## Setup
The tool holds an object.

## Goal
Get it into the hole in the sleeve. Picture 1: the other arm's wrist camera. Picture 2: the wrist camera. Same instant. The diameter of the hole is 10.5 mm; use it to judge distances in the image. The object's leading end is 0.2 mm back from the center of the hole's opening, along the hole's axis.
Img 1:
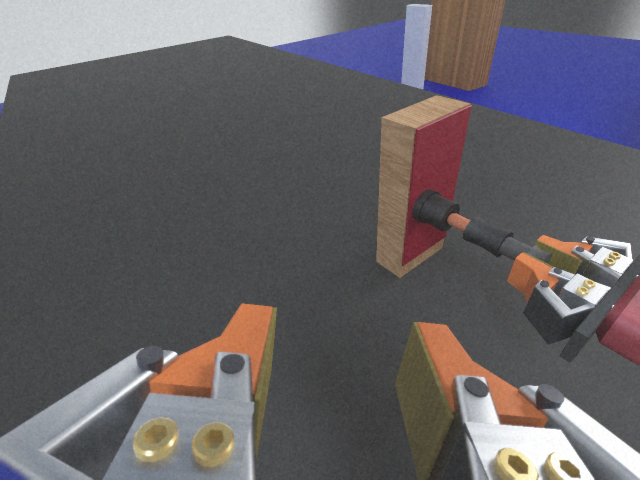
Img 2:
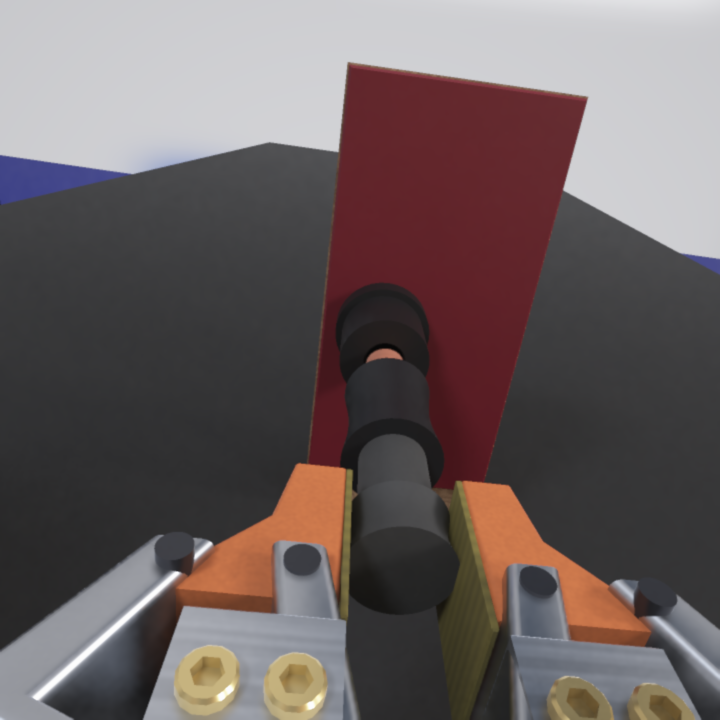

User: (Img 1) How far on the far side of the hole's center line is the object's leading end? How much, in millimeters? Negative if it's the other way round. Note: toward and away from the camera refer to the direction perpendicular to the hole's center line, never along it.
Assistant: 0.0
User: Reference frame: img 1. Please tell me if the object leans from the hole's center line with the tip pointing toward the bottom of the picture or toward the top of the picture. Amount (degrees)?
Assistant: 0°
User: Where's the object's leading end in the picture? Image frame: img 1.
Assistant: (450, 217)
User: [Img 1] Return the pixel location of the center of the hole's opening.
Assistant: (450, 217)
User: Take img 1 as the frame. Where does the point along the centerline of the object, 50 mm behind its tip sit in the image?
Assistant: (511, 248)
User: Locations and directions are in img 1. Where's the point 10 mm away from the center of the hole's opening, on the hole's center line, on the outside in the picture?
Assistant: (461, 223)
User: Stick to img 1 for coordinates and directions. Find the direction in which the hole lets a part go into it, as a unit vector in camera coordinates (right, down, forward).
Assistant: [-0.61, -0.46, 0.64]
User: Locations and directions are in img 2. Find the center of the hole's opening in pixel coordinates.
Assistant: (384, 362)
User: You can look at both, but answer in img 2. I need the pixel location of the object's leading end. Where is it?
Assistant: (384, 362)
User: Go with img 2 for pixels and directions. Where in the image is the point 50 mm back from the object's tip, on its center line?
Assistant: (393, 479)
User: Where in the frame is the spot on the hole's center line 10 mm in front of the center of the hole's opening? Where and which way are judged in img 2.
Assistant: (385, 379)
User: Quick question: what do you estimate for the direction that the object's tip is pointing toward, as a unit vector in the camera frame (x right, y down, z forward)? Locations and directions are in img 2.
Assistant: [0.00, -0.42, 0.91]
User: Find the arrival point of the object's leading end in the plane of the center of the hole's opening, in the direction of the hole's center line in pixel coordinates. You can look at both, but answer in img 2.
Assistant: (384, 362)
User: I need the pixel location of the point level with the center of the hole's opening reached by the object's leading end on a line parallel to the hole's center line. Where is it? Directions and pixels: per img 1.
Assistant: (450, 217)
